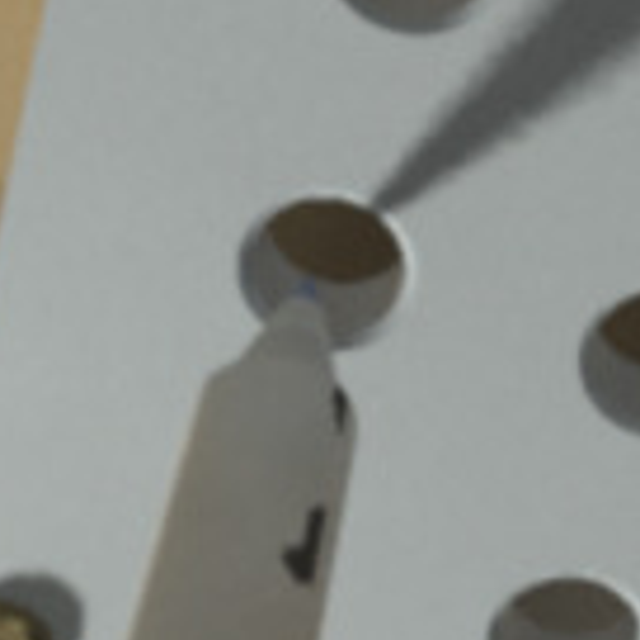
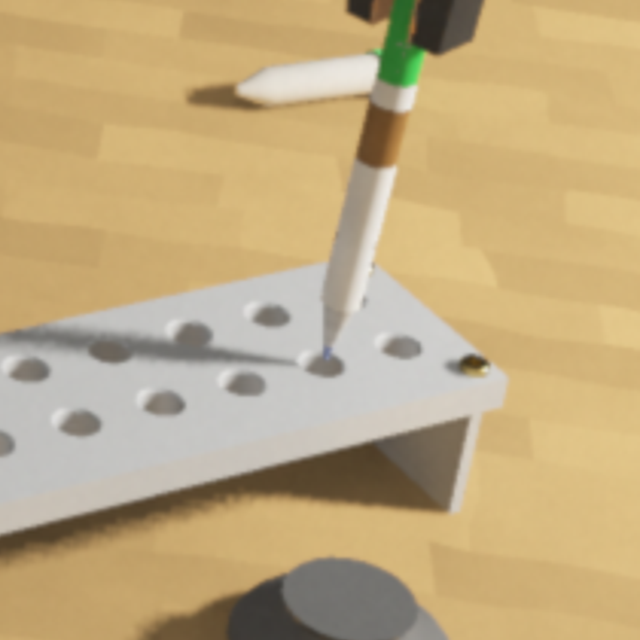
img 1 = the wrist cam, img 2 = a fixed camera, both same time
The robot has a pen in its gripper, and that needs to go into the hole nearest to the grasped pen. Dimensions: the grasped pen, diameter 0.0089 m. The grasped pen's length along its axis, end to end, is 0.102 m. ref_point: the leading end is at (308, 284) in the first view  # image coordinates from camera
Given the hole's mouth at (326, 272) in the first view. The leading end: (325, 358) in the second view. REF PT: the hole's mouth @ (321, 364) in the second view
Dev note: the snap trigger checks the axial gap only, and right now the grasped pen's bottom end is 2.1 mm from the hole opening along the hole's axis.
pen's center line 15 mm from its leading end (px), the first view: (273, 431)
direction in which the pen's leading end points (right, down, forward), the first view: [0.01, -0.47, 0.88]
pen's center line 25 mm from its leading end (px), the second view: (350, 259)
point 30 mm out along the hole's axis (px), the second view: (344, 247)
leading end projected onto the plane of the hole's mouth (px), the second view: (324, 366)
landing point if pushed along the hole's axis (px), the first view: (312, 268)
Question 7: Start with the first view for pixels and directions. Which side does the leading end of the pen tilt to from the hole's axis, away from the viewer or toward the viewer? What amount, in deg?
4 degrees toward
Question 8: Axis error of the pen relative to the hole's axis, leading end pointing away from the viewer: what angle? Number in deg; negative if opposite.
-4
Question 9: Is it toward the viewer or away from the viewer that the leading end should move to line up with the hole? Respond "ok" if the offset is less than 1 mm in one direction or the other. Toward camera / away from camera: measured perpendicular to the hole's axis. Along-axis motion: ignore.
ok
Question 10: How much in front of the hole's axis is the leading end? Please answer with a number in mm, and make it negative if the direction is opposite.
0.0
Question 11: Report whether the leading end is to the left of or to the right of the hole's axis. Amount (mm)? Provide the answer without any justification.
0.9 mm left
